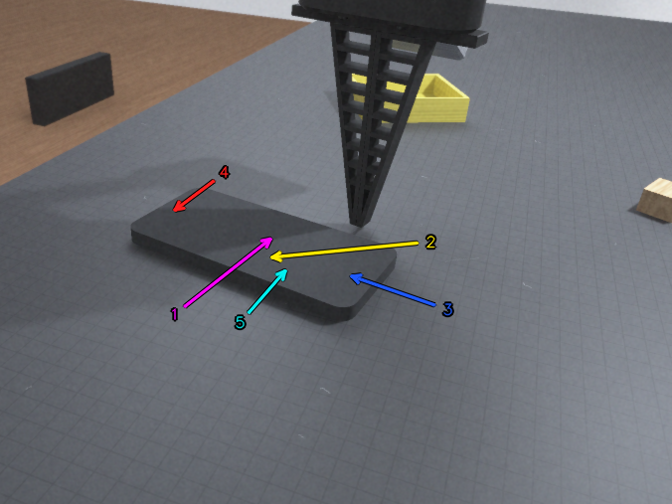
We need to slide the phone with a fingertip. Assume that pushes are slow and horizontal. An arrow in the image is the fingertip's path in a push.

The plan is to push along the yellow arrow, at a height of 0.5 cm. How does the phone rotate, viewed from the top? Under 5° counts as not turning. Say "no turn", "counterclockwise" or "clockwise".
clockwise
